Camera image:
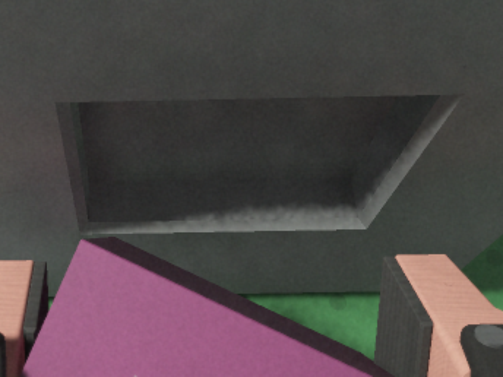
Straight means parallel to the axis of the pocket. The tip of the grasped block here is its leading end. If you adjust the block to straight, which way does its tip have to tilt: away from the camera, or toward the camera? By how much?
Away from the camera, 16 degrees
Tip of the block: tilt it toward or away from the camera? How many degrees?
Away, 16°
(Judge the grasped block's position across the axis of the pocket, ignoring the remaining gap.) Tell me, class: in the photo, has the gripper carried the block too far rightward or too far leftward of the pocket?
It has carried it too far leftward.
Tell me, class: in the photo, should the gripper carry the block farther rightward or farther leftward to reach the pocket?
It should carry it farther rightward.
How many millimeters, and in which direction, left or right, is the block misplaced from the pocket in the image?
1.2 mm, left
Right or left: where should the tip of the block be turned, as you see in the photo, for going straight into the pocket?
left
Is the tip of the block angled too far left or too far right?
Too far right
